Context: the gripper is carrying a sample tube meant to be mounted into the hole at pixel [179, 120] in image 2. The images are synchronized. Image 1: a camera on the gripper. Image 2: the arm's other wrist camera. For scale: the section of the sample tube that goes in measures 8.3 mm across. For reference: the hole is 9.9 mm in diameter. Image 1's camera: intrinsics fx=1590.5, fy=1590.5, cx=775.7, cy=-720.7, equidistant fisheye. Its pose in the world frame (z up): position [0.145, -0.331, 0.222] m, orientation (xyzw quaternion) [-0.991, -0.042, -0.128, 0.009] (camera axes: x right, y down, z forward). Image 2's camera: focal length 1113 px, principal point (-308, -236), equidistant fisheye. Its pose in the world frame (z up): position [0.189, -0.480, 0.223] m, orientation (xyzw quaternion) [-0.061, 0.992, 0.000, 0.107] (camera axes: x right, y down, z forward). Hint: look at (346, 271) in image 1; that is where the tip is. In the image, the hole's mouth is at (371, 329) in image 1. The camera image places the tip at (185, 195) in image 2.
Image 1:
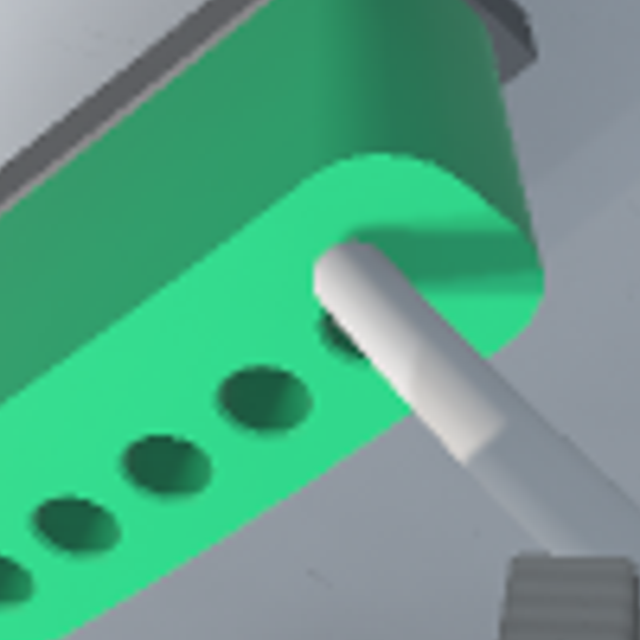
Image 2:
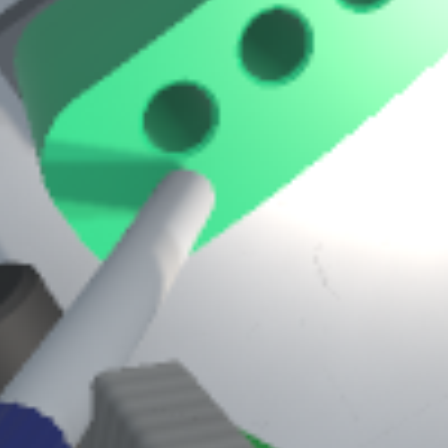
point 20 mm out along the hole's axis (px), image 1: (380, 447)
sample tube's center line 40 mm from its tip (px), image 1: (555, 493)
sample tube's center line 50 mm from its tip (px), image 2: (77, 364)
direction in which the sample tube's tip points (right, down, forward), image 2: [0.59, 0.02, 0.81]
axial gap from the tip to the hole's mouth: 2.8 mm
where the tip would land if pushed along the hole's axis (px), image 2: (181, 188)
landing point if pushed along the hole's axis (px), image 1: (346, 256)

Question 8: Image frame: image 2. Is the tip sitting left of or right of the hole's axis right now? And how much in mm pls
right, 1.3 mm

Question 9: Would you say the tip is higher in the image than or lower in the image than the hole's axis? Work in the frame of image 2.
lower

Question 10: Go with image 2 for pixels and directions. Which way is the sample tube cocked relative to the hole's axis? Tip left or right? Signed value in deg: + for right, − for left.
24

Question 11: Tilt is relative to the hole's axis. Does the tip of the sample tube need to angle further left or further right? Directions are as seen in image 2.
Further left

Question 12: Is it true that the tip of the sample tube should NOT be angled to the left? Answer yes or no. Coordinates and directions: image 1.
yes
